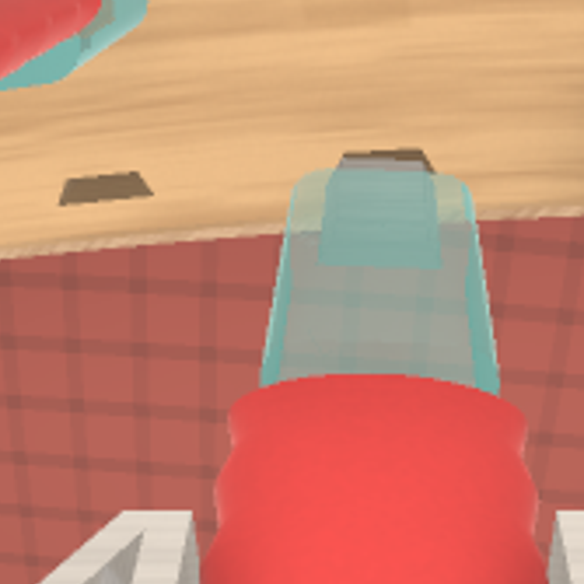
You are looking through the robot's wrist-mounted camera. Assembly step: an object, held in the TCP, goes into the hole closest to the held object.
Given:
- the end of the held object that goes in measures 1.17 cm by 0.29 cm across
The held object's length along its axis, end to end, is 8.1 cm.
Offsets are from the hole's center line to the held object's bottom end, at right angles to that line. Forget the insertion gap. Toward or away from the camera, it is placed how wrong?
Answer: Too much toward the camera
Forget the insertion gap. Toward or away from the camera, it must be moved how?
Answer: Away from the camera
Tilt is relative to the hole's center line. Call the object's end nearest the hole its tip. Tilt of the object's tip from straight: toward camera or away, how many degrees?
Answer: Toward, 8°
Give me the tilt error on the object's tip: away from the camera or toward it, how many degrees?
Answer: Toward the camera, 8°
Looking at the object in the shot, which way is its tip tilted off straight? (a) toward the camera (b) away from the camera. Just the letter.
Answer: a
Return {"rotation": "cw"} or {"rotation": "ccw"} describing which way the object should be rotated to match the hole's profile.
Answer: {"rotation": "ccw"}
